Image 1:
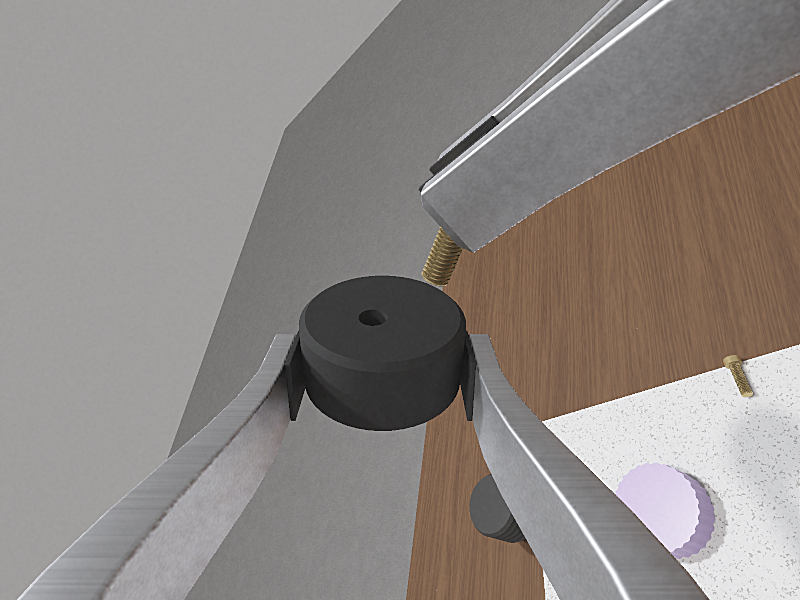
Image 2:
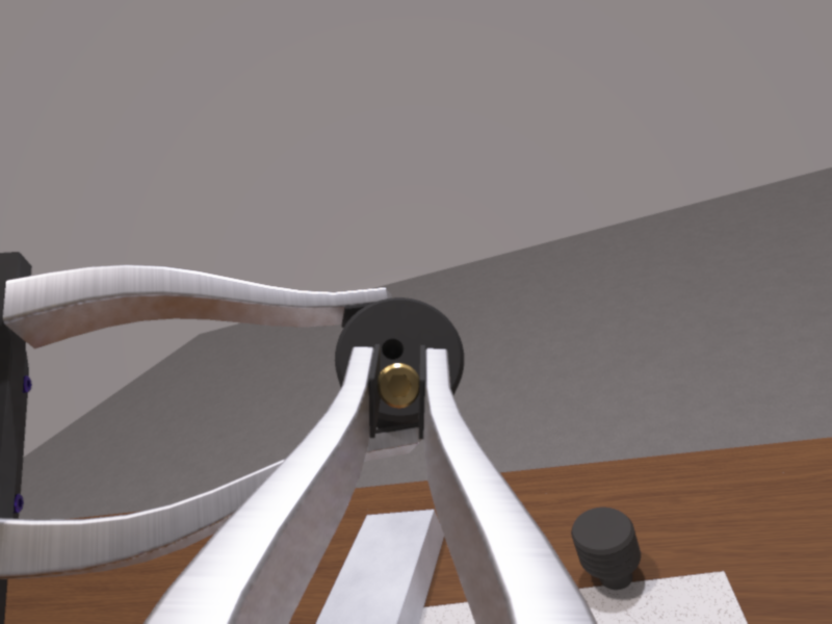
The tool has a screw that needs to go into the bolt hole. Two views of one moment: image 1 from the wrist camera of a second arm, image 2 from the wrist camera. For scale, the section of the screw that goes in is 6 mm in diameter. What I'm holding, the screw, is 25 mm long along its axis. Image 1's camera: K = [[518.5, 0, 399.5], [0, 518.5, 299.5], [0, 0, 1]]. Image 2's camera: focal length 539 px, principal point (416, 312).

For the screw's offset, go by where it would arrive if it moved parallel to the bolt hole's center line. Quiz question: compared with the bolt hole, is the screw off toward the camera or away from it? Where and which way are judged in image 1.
Toward it
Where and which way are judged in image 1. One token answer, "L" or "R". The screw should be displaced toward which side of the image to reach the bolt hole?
L
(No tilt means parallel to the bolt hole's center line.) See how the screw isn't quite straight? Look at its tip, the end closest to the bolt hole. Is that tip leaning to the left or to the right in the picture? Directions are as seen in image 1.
Left
